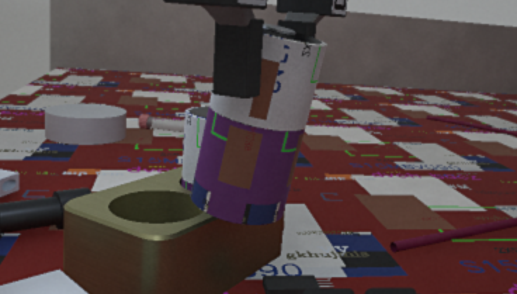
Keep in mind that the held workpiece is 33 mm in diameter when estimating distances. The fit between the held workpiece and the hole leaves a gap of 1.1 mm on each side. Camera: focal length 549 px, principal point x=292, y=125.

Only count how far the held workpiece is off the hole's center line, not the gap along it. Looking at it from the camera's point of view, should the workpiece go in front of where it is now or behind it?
behind
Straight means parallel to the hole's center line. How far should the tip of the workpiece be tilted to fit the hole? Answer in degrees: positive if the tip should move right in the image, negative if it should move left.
+8°
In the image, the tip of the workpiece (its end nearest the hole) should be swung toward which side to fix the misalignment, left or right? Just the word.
right
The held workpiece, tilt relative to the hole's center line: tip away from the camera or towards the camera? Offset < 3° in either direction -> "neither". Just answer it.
away
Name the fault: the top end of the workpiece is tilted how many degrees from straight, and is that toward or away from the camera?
5 degrees toward the camera
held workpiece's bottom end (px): x=237, y=203
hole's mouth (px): x=157, y=205
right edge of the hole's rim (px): x=205, y=206
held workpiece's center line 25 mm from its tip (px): x=253, y=136
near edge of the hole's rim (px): x=153, y=223
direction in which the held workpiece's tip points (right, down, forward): [-0.24, 0.94, 0.25]
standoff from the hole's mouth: 7.8 mm
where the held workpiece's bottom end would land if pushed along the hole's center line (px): x=235, y=224
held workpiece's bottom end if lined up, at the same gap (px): x=158, y=185
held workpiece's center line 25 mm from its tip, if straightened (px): x=242, y=133
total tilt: 9°
